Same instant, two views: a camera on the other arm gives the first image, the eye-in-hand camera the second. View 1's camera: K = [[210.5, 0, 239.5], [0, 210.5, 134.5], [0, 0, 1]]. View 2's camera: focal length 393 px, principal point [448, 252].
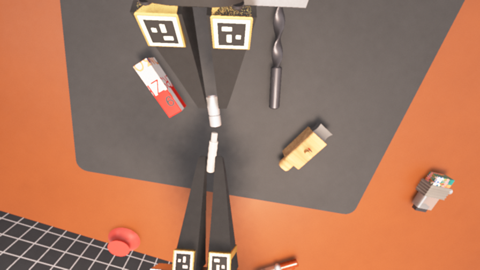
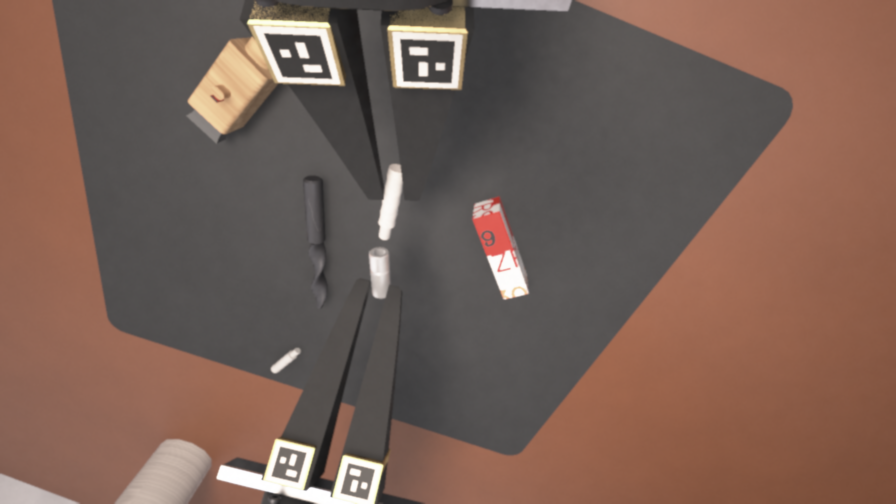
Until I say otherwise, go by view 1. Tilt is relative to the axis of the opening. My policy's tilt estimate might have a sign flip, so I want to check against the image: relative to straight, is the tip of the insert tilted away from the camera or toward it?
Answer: The tip is tilted away from the camera.
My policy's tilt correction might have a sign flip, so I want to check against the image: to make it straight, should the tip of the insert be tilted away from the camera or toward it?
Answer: The tip should be tilted toward the camera.
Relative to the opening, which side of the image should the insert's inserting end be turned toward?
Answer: Left
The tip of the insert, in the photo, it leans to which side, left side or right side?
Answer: right
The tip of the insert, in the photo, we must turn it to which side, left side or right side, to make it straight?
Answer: left
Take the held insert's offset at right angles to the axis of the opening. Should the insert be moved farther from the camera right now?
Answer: No
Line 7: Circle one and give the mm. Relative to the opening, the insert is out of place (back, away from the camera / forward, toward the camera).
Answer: Back, away from the camera, 3 mm
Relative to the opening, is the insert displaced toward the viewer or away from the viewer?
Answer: Away from the viewer
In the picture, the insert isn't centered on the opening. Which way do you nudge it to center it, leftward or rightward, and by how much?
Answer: Rightward, 2 mm
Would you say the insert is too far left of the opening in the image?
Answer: Yes
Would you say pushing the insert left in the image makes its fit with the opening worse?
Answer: Yes
